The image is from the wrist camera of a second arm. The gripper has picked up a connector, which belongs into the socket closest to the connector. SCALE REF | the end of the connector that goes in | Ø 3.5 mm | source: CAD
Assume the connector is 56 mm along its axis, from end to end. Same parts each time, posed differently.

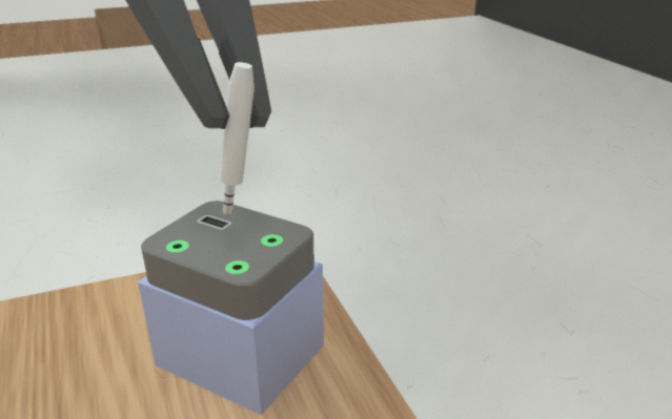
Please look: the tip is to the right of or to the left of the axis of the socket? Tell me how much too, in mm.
left, 1.6 mm
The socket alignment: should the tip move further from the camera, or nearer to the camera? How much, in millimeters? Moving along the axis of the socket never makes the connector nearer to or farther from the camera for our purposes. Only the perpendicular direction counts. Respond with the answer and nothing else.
nearer, 2.9 mm

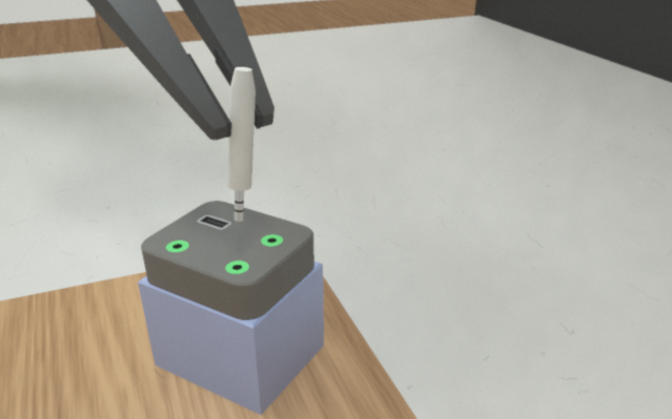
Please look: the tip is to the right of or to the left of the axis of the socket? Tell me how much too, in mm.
right, 2.2 mm
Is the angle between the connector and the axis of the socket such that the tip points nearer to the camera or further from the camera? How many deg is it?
nearer, 3°
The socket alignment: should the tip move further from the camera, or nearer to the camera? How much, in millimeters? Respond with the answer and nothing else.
nearer, 0.7 mm

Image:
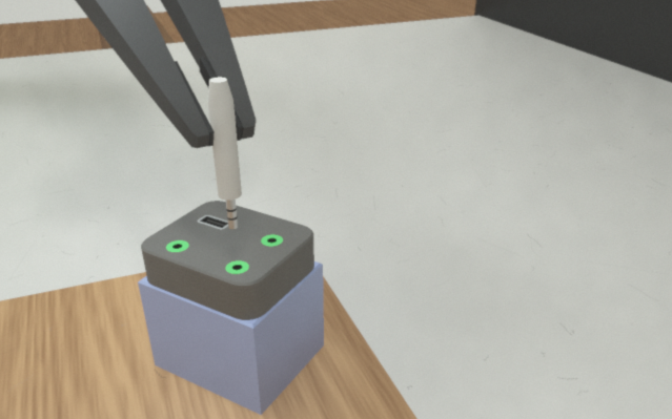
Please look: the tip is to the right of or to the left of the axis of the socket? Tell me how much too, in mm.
0.0 mm
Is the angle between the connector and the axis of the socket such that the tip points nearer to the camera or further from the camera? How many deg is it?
0°
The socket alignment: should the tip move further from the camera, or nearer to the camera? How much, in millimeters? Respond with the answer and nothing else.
0.0 mm

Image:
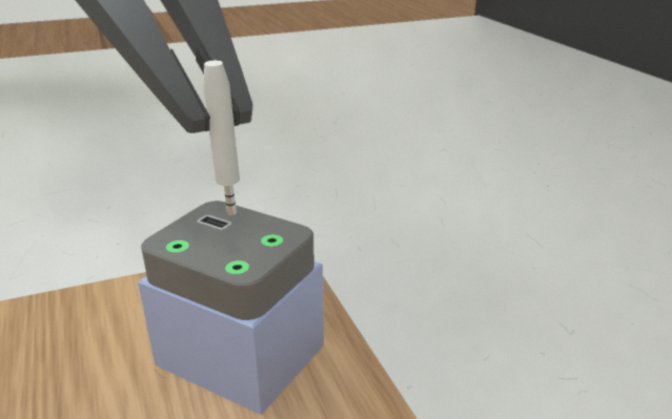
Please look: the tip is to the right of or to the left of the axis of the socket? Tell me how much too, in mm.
0.0 mm
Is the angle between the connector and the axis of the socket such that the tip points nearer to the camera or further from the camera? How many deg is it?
further, 2°
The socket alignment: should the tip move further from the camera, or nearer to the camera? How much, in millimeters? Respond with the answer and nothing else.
nearer, 0.3 mm

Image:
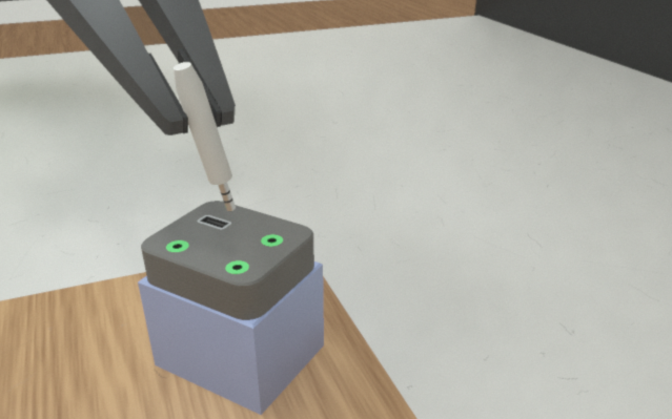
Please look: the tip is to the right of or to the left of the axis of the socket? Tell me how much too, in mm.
0.0 mm
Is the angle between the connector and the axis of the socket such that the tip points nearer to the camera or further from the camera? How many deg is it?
further, 6°
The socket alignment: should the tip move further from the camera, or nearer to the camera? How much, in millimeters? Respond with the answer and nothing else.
0.0 mm
